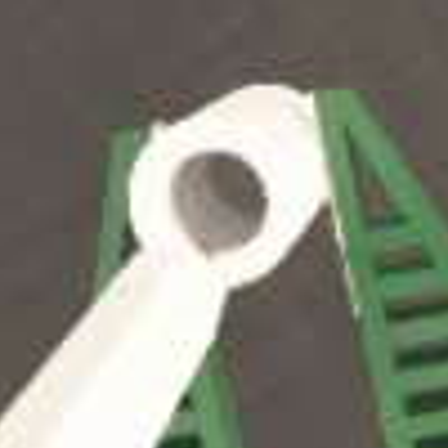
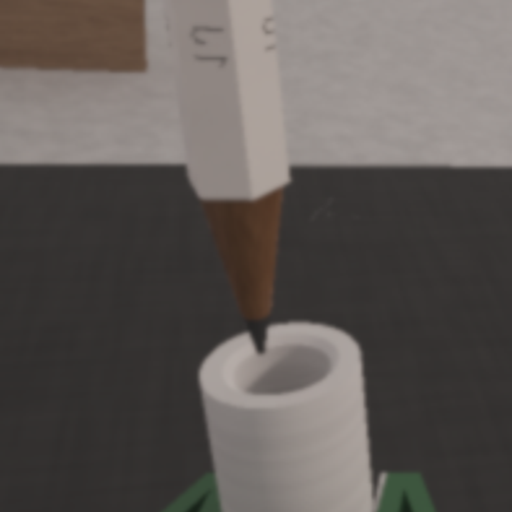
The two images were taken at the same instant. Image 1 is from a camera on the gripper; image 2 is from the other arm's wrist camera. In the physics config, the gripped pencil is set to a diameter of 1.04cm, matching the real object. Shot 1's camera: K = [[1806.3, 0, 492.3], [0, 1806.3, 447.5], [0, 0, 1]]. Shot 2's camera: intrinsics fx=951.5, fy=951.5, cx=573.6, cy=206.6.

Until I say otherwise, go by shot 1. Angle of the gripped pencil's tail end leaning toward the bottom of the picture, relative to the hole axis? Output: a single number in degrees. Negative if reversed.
2.4

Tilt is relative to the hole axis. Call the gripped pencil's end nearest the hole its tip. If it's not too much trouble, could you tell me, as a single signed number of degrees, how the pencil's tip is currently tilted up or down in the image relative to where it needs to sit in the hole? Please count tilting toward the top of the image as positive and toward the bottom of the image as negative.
+2.4°

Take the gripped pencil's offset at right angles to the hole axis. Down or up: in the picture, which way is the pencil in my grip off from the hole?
down

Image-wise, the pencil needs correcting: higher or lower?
Higher

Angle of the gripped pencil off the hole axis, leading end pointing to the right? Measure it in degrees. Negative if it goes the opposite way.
-1.9

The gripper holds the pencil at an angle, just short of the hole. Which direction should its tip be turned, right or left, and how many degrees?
Right, 1.9 degrees
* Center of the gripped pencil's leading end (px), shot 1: [207, 244]
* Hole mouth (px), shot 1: [213, 203]
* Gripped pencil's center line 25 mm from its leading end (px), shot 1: [169, 301]
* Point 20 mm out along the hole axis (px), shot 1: [178, 234]
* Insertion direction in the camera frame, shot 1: [0.02, -0.28, 0.96]
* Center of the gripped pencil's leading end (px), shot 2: [261, 352]
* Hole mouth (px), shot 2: [281, 362]
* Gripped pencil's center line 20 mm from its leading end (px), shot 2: [241, 195]
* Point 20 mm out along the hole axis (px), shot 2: [262, 210]
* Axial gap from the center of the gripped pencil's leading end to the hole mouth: 3.8 mm
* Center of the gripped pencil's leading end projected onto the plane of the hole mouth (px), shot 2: [264, 380]
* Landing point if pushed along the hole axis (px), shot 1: [213, 238]

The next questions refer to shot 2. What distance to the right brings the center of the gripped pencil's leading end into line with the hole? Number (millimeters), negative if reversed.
2.1

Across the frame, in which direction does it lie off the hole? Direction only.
left
